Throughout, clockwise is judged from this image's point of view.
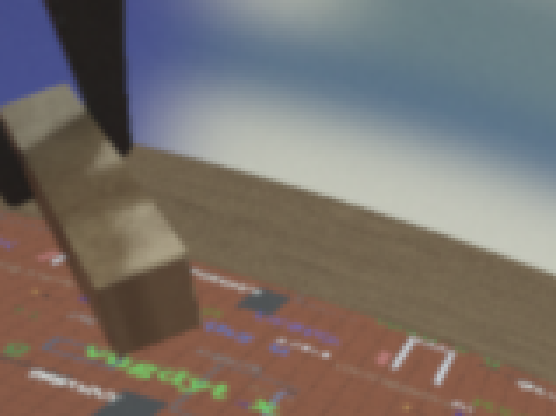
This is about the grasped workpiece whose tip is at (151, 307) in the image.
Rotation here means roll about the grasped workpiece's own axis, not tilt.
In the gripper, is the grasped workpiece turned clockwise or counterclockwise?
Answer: Clockwise
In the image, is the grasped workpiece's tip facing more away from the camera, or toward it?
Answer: Toward
